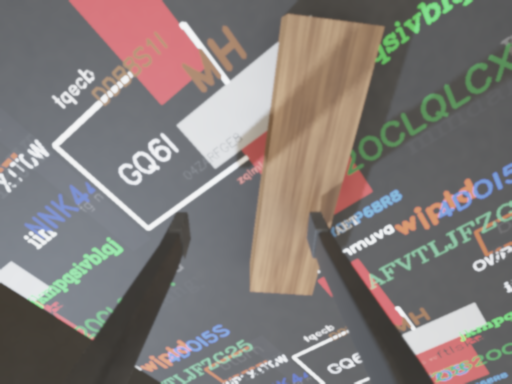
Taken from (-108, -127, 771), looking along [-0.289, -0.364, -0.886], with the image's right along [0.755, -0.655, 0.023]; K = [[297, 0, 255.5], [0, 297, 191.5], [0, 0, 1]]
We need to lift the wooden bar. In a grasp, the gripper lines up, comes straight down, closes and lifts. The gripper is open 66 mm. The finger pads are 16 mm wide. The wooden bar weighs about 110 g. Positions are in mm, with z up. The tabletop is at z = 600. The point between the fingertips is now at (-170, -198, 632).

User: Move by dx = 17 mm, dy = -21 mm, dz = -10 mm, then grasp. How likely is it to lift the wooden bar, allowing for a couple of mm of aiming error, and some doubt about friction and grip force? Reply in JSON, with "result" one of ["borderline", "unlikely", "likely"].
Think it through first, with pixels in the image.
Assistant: Open fingertips: (237, 221) and (347, 221)
Their height above the table: 22 mm
Way in: clear.
The fingers overlap it by 4 mm from their tips.
Width at the pads: 43 mm
Once gripped, the pads press on it about 5° from head-on.
Weight: about 110 g
Center of mass: (299, 177), 25 mm horizontally from the middle of where it's gripped
The pads can hold that.
Answer: {"result": "likely"}
